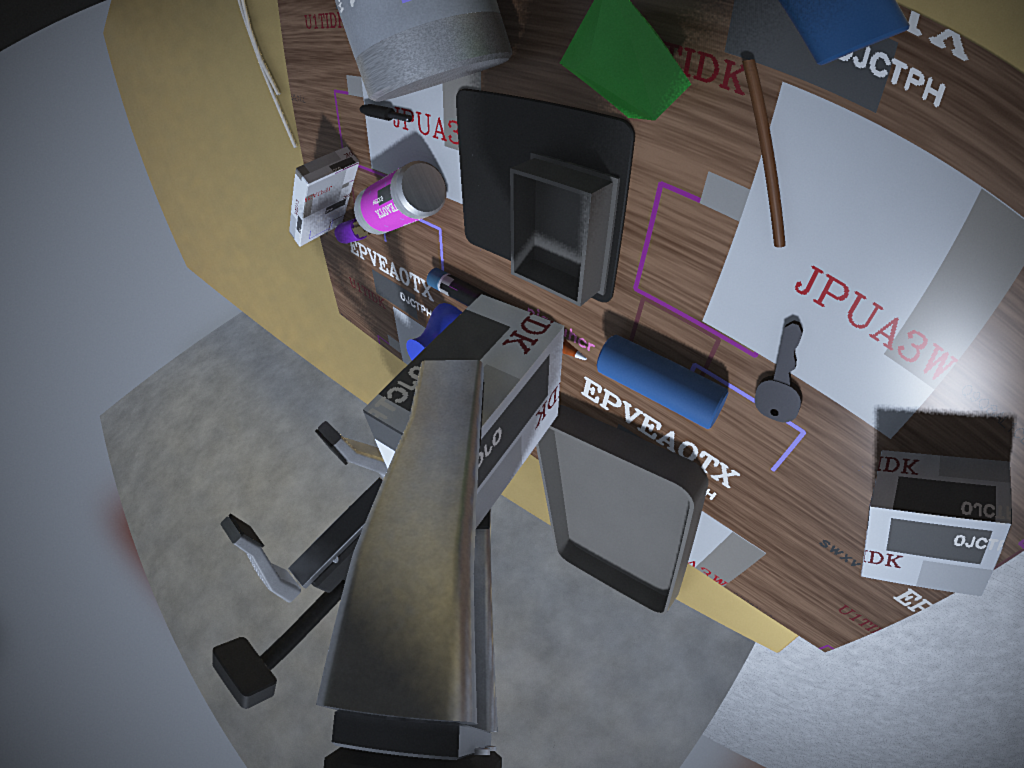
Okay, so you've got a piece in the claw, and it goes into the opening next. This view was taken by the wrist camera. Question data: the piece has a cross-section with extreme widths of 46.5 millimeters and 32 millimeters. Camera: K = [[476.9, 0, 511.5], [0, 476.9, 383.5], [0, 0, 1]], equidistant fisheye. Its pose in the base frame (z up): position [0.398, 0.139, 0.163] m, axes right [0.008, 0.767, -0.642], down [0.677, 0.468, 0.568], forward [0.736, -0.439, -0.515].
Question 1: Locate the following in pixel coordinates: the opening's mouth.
(546, 238)

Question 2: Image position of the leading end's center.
(522, 357)

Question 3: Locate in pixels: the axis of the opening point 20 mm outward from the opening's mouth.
(515, 257)

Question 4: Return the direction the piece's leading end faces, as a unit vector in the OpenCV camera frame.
[0.53, -0.64, 0.55]

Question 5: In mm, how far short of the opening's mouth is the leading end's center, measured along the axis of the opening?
45 mm

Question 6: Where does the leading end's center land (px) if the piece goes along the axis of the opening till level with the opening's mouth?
(590, 300)

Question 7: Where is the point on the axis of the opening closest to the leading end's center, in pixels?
(471, 286)

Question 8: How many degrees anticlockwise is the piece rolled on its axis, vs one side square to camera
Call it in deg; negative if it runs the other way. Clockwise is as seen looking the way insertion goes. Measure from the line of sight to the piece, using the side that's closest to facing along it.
27.3

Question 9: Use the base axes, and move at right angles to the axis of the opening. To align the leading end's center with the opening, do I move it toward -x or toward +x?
-x

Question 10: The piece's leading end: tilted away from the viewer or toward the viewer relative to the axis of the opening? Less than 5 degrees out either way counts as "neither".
neither

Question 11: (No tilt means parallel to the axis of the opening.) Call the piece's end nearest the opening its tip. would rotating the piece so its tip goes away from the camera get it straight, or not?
no

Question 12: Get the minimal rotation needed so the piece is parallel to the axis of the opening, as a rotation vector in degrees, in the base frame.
[8, -2, 0]

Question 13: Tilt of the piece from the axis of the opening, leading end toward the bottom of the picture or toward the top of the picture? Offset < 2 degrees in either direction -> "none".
Up

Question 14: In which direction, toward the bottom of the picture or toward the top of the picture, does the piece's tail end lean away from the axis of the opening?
Down

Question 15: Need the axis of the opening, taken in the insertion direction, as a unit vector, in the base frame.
[0.00, 0.00, -1.00]
